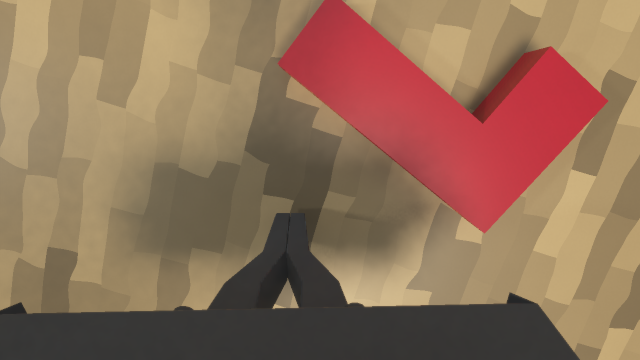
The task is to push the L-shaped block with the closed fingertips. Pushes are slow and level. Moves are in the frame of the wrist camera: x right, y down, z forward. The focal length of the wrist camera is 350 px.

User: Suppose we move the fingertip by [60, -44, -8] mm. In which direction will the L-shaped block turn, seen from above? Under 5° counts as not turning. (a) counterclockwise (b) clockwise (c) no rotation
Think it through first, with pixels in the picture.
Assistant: The push goes from [291, 226] to [460, 105].
In the picture, it goes mostly right.
The center of mass is at [439, 118].
The push's line passes through the center of mass.
Pushing right, through the center of mass, slides it with almost no turn.
Answer: c

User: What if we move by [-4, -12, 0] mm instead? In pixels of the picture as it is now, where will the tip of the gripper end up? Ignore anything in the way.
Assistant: [279, 194]
